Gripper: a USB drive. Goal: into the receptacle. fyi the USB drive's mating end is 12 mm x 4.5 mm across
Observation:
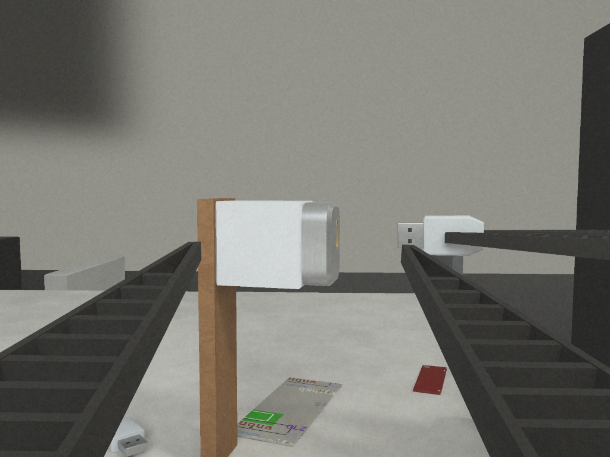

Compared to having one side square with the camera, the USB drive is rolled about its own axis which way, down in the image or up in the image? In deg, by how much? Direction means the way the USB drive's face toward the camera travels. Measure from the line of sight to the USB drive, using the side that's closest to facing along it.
down, 5°
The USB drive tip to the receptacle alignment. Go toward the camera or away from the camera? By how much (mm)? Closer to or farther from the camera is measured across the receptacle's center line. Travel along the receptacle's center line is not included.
Can't tell exactly from this view: somewhere between 6 mm toward and 6 mm away. I'd look again from closer, or from another side.
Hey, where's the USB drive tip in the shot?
(397, 235)
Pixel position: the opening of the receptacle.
(337, 233)
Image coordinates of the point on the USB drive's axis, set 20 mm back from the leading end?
(441, 235)
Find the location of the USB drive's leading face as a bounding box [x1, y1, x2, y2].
[397, 222, 398, 248]
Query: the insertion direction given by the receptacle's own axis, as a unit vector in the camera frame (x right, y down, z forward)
[-0.97, -0.02, 0.24]
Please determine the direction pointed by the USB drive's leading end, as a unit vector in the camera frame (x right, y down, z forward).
[-0.97, 0.00, 0.25]
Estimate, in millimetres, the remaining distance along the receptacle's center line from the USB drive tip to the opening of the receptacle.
29 mm
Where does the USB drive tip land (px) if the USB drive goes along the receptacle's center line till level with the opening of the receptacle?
(337, 233)
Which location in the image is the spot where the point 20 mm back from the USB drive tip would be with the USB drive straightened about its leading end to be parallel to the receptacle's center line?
(441, 236)
